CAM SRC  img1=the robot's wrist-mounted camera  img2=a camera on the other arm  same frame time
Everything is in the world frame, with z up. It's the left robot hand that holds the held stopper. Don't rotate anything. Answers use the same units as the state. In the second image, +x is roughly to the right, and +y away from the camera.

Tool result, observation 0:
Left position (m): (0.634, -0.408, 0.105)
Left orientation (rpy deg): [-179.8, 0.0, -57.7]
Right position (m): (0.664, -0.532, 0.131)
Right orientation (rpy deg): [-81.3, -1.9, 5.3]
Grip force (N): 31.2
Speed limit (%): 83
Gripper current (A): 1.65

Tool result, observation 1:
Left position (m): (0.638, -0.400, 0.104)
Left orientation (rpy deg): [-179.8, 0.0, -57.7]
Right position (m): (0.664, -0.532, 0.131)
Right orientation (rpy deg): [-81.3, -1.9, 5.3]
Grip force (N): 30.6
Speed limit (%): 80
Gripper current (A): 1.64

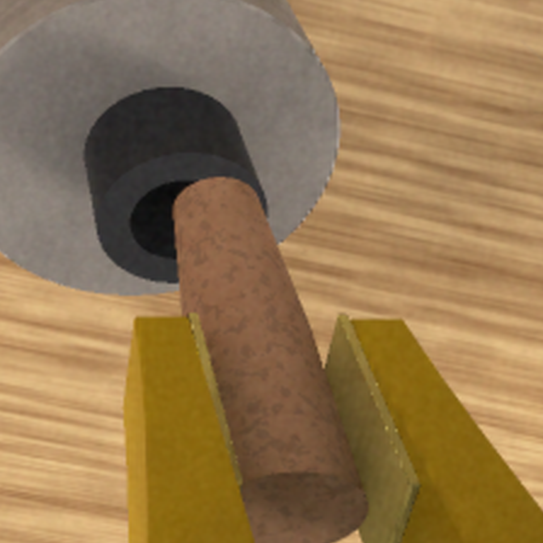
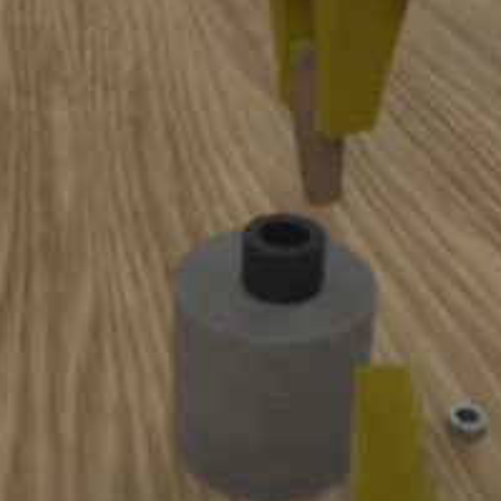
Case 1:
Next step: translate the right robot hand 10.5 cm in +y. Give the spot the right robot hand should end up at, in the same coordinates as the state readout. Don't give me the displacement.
(0.664, -0.427, 0.131)

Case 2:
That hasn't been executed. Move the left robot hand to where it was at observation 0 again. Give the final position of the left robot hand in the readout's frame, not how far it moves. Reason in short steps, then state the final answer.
Now at (0.638, -0.400, 0.104)
Move by (-0.004, -0.008, 0.001)
x: 0.638 - 0.004 = 0.634
y: -0.400 - 0.008 = -0.408
z: 0.104 + 0.001 = 0.105
So: (0.634, -0.408, 0.105)

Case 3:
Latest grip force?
30.6 N
